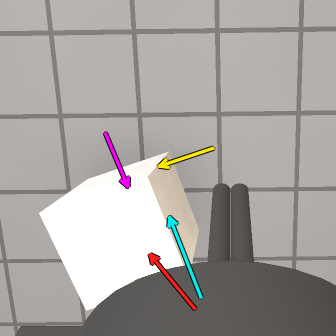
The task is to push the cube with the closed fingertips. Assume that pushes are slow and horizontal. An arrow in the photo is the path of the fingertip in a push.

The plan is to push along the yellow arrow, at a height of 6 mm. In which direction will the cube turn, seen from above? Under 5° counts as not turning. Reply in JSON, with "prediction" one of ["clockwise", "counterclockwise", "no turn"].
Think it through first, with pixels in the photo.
The push goes from (213, 148) to (159, 166).
In the photo, it goes mostly left.
The center of mass is at (132, 222). Projected to the push's height, it's at (142, 207).
The push's line passes above the center of mass.
Pushing left, above the center of mass, turns it counterclockwise.
Answer: {"prediction": "counterclockwise"}
